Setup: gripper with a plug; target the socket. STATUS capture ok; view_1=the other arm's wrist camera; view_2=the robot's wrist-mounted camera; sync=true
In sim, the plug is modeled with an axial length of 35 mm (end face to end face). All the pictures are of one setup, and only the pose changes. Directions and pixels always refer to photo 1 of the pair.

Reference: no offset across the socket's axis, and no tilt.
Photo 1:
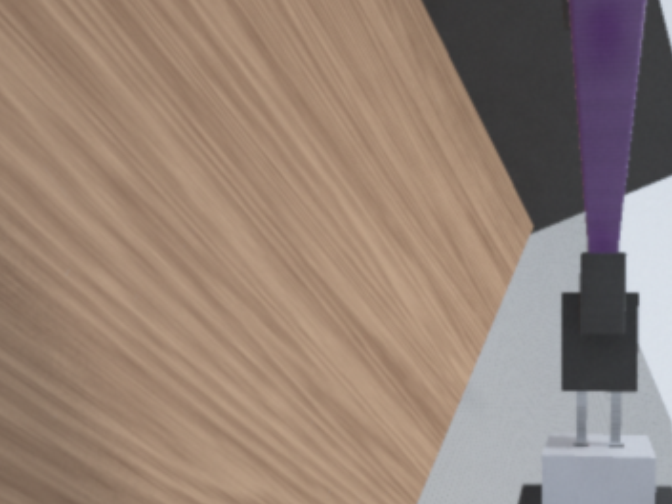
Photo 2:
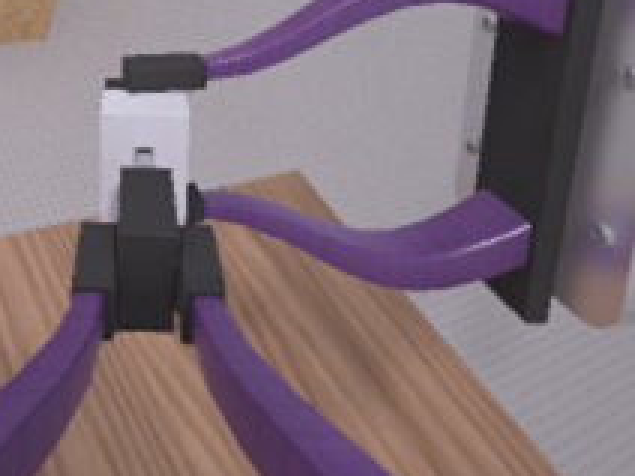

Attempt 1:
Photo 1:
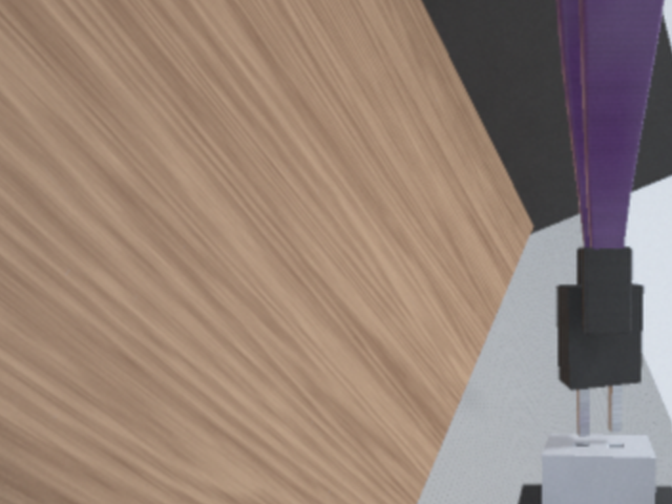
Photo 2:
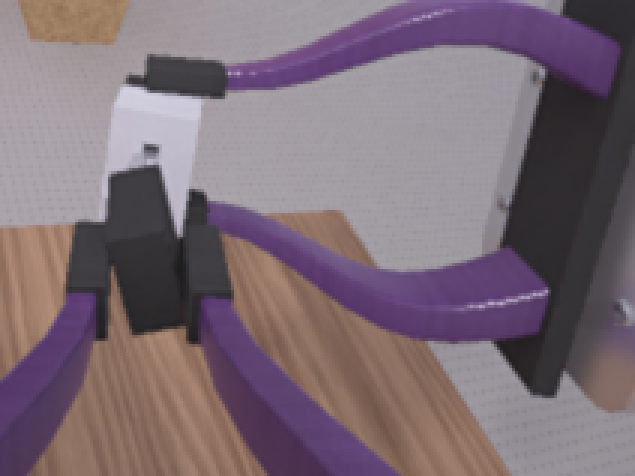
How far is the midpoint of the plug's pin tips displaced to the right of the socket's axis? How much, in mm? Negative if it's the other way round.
0.2
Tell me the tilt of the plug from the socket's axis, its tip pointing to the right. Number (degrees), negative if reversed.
1
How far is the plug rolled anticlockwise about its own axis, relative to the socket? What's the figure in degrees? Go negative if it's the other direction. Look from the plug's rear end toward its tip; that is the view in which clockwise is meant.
21
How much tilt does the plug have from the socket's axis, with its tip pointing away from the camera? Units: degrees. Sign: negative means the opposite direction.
8
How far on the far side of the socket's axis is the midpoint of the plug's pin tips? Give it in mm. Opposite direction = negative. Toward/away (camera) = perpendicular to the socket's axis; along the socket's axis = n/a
0.3
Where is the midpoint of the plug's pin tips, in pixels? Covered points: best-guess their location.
(599, 432)
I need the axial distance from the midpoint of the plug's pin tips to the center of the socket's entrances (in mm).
2.9 mm

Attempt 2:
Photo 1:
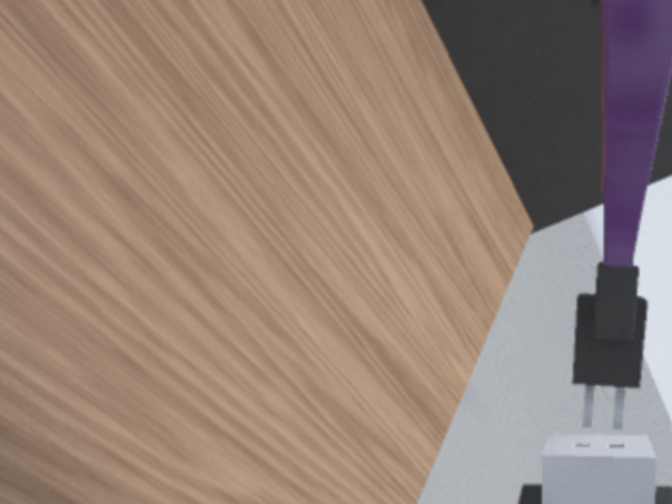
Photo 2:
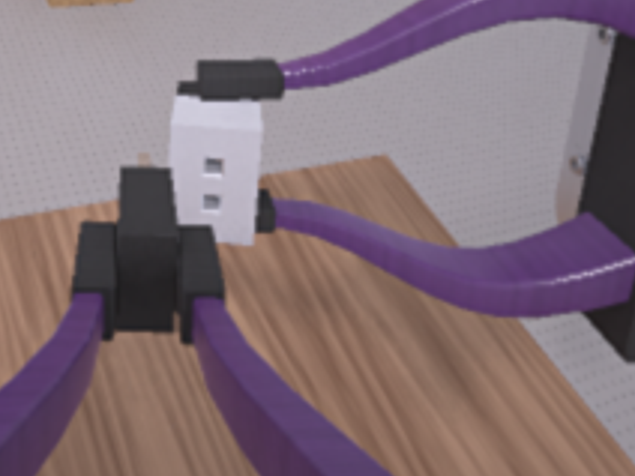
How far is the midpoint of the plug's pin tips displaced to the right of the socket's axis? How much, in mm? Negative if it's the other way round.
0.9
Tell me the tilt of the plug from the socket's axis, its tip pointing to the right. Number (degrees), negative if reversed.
-3
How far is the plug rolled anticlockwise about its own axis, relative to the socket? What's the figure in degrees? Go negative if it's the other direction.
0
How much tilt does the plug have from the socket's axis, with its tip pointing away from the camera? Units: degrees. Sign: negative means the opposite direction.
7
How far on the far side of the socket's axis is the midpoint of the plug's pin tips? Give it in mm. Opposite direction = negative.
13.4
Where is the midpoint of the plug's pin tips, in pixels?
(602, 426)
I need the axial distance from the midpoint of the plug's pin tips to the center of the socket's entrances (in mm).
0.8 mm
